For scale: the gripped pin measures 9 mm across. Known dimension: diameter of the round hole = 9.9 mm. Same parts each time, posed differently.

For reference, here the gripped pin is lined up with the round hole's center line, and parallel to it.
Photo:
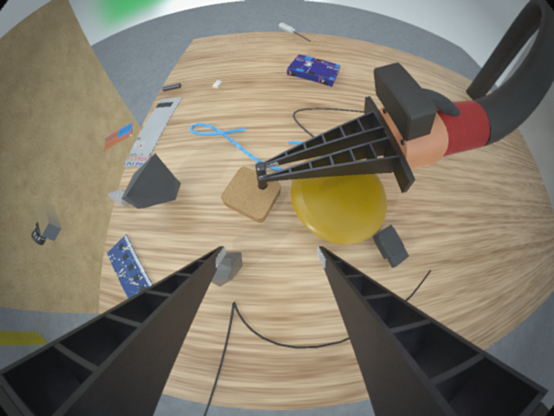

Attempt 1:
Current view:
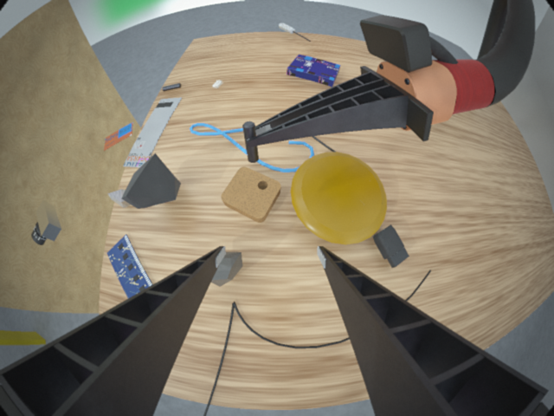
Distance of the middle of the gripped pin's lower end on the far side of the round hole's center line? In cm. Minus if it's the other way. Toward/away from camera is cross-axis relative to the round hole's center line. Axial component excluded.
0.14

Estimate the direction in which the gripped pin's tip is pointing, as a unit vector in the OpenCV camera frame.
[0.03, 0.62, 0.79]

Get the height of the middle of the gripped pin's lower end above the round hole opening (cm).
4.14

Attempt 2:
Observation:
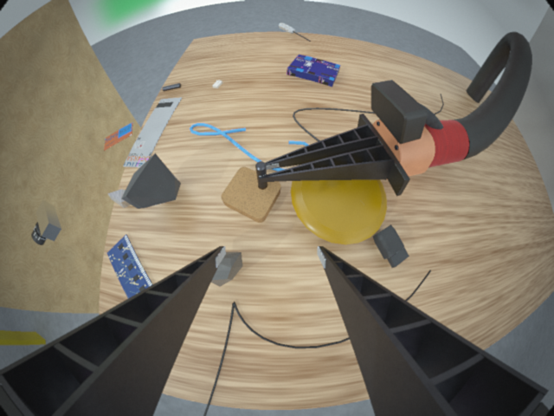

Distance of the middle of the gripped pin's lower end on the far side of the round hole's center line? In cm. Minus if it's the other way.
-0.02

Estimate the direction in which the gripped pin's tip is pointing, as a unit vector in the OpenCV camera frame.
[-0.01, 0.37, 0.93]

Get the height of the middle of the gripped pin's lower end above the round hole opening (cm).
0.19

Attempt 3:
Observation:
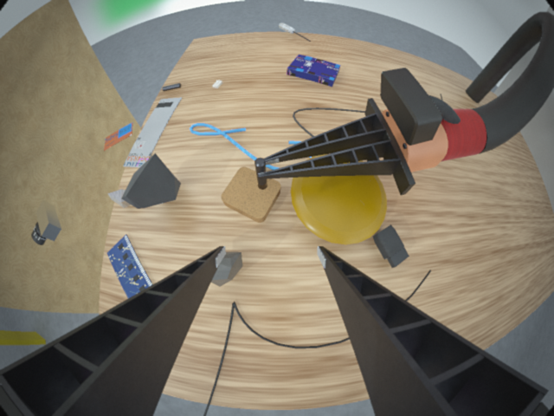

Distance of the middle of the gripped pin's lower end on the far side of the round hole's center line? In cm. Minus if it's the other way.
0.00

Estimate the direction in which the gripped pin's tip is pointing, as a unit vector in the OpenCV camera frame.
[0.00, 0.37, 0.93]

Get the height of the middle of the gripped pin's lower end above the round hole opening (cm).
0.69

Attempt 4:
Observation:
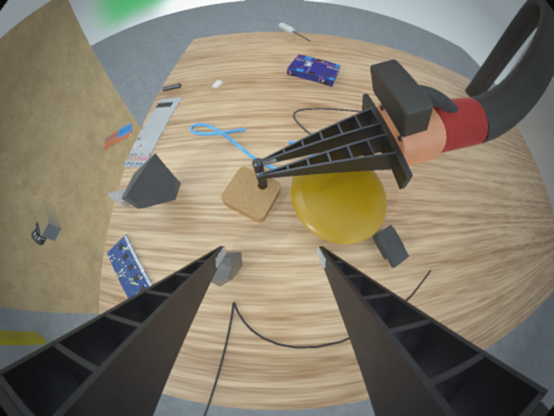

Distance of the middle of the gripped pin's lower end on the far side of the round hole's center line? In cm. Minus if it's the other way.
0.14

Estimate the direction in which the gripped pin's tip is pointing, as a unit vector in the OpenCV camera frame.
[0.09, 0.43, 0.90]

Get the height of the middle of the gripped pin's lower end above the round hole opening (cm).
0.17

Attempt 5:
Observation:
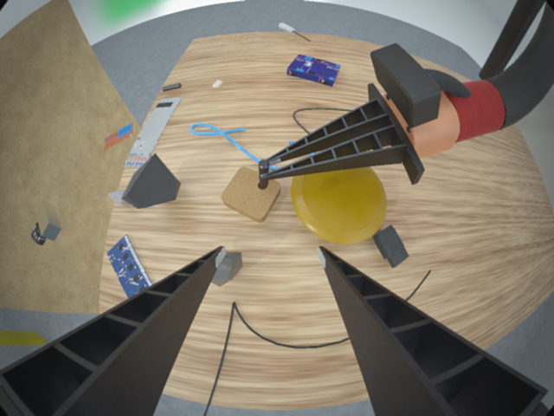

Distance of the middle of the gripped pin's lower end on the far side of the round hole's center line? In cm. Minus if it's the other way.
-0.10

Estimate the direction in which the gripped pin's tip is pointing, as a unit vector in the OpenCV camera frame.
[-0.05, 0.37, 0.93]

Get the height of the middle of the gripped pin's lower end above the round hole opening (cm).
0.51

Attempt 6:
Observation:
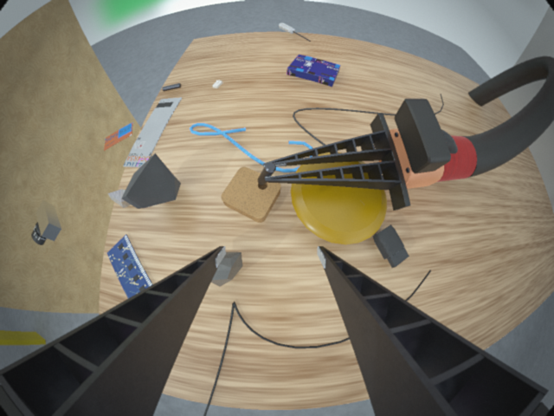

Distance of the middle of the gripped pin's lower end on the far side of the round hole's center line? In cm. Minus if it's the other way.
-0.13

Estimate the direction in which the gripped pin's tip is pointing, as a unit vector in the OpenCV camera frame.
[-0.27, 0.20, 0.94]

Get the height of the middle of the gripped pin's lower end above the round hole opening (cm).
1.09

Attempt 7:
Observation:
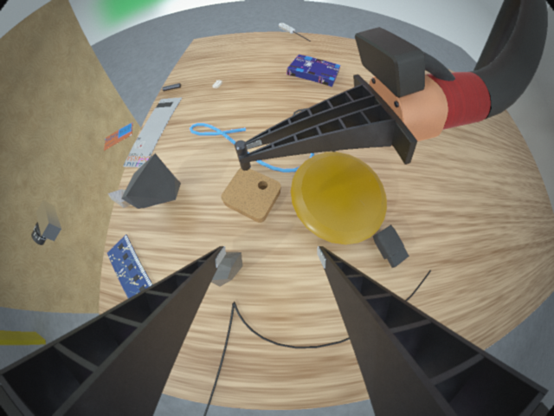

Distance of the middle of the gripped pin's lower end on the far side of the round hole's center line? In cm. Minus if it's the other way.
0.68

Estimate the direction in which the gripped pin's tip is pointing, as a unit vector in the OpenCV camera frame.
[0.00, 0.33, 0.94]

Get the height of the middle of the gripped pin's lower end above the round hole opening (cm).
2.60
